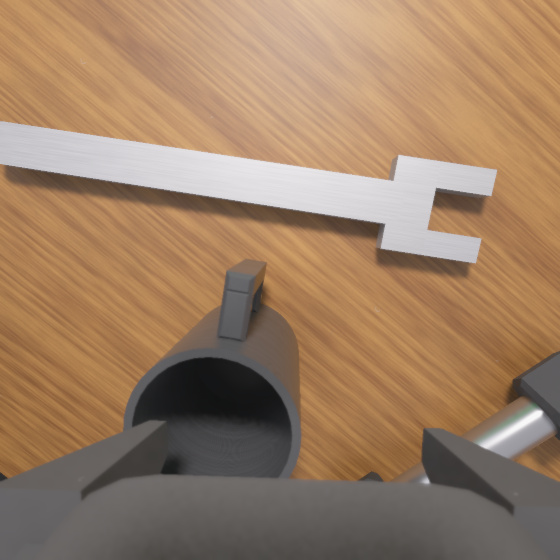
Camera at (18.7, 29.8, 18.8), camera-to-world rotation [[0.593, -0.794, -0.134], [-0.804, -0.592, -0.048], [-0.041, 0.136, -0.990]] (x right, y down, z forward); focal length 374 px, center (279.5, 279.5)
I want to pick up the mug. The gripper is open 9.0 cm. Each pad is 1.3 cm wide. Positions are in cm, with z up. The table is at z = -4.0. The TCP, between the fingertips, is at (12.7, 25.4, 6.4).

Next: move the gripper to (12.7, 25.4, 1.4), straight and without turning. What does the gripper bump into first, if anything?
The mug

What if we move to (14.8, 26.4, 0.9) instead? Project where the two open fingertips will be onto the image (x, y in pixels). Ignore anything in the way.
(212, 332) and (395, 335)

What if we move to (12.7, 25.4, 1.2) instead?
(203, 378) and (386, 382)

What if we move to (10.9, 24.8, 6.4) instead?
(155, 482) and (404, 490)

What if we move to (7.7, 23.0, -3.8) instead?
(208, 427) and (348, 431)

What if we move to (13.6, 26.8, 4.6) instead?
(166, 374) and (392, 379)

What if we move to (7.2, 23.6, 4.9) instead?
(144, 535) and (359, 543)

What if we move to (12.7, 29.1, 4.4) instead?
(109, 356) and (331, 361)

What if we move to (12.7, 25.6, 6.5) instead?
(163, 434) and (419, 441)
